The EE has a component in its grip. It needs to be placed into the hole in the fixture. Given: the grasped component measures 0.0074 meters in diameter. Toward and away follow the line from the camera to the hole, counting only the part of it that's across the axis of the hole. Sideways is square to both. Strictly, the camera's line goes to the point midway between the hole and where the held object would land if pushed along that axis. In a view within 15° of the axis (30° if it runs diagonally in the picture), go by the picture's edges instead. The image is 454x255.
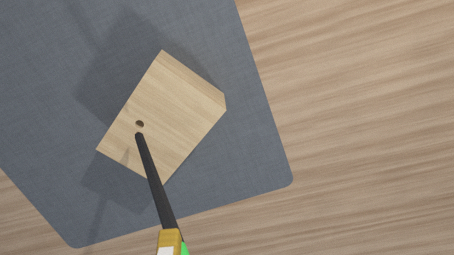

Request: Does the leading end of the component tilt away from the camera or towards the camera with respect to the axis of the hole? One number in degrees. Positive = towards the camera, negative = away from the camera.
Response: -14

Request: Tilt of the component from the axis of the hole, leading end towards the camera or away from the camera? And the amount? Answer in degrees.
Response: 14° away
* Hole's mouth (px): (139, 124)
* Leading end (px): (137, 131)
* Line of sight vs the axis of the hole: 30°
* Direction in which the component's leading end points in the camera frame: [-0.33, -0.35, 0.88]
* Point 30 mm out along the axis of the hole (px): (131, 141)
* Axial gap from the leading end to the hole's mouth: 13.0 mm
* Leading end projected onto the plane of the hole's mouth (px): (140, 124)
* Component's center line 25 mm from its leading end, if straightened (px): (129, 147)
